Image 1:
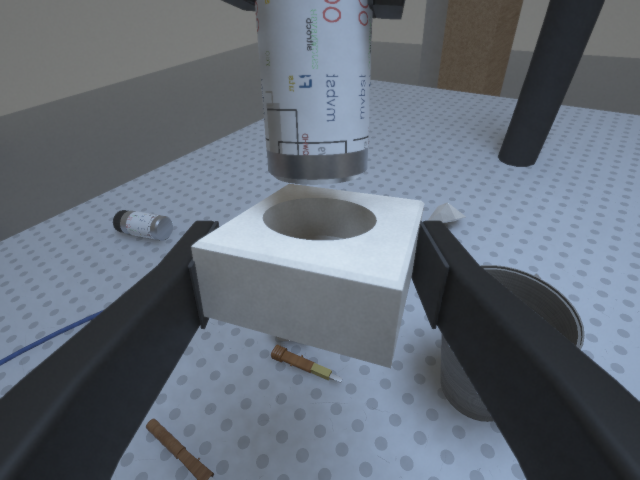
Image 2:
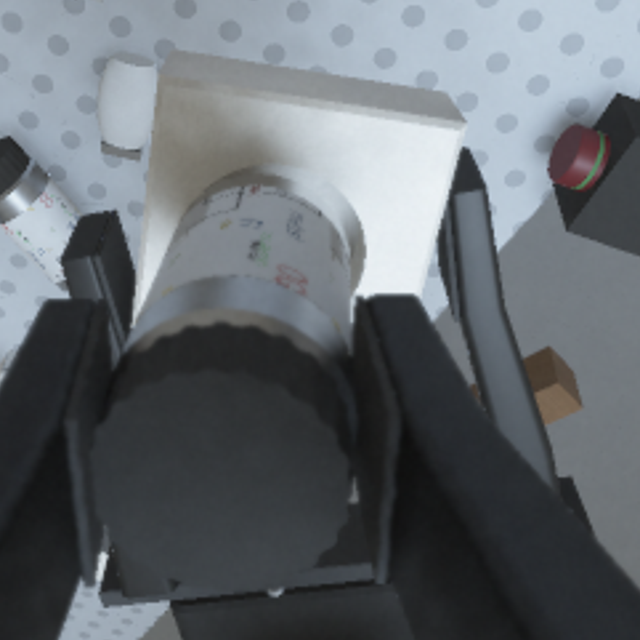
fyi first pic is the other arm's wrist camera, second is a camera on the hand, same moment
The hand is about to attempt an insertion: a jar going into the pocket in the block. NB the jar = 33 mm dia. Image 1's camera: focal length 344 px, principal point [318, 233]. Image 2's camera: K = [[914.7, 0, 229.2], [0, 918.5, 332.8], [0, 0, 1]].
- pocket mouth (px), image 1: [319, 216]
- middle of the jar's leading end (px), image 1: [317, 174]
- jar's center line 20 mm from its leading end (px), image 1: [316, 111]
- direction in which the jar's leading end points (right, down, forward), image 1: [0.02, 0.92, 0.38]
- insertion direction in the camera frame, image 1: [-0.02, 0.91, 0.42]
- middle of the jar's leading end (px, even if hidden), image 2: [260, 256]
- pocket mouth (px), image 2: [271, 255]
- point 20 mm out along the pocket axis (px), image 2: [270, 299]
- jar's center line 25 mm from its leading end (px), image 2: [249, 313]
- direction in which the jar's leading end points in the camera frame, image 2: [0.10, -0.44, 0.89]
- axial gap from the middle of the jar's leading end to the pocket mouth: 13 mm
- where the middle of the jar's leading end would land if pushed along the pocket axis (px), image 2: [261, 230]
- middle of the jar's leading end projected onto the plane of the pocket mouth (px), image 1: [317, 210]
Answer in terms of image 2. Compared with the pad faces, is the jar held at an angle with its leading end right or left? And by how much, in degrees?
6 degrees right
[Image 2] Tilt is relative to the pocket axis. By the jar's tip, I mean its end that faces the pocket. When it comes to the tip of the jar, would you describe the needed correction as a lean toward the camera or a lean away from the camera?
Toward
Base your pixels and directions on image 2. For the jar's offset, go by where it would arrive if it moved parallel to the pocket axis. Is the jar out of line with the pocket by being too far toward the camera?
Yes
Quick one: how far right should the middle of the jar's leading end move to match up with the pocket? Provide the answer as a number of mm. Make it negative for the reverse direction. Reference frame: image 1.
1
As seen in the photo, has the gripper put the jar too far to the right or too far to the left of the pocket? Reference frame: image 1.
It has put it too far to the left.
